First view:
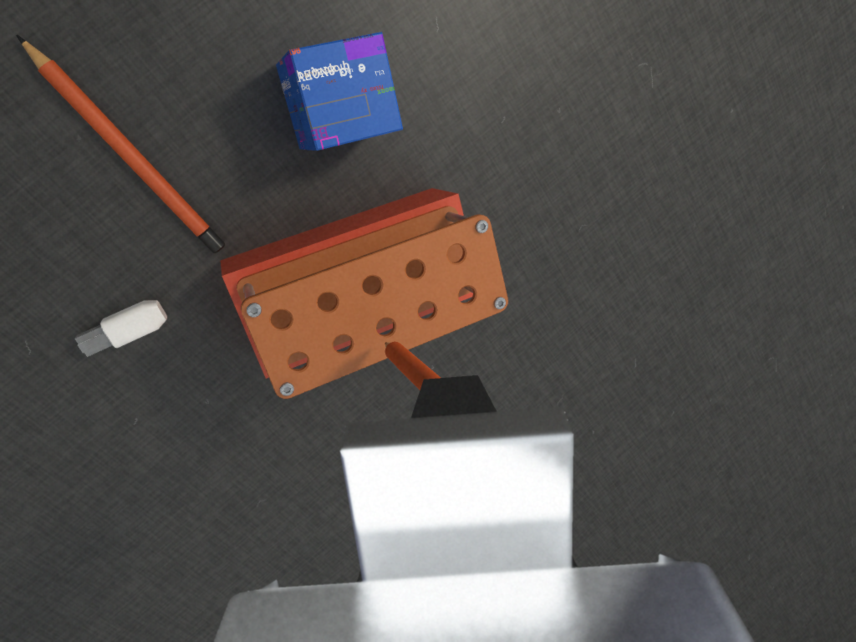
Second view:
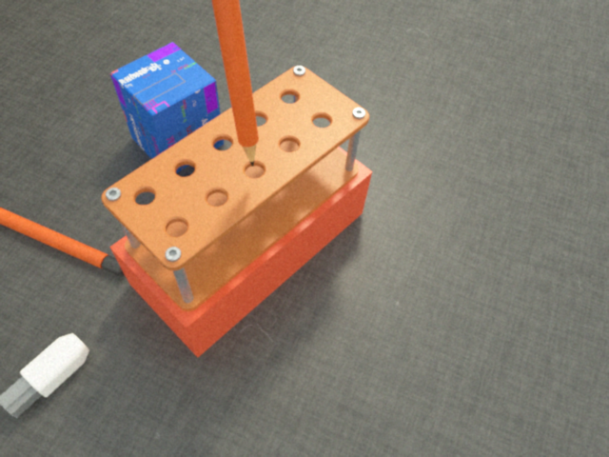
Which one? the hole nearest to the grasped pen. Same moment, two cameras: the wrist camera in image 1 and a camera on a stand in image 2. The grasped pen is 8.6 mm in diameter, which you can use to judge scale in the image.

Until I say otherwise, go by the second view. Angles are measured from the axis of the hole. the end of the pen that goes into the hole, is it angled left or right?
right

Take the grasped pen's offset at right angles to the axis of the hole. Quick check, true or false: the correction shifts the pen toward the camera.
False

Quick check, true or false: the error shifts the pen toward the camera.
True

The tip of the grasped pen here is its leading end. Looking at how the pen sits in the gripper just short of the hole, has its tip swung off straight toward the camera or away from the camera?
Its tip has swung 4° toward the camera.
